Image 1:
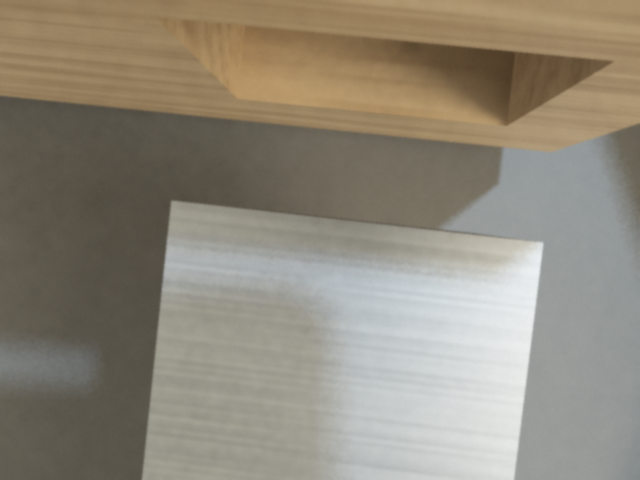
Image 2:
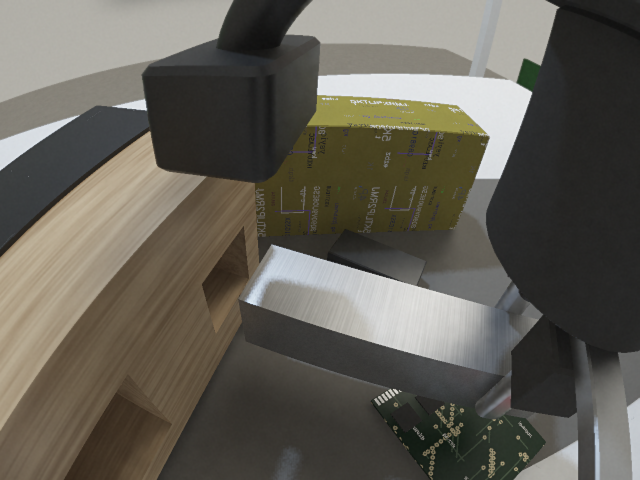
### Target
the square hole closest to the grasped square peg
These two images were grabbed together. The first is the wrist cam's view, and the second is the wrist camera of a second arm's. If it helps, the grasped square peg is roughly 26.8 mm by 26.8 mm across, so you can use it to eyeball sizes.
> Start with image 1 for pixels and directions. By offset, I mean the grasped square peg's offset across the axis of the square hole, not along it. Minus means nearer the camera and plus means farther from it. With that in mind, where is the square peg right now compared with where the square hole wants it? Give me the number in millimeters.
+1.2 mm

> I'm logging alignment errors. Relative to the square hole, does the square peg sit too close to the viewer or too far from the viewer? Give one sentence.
It sits too far from the viewer.
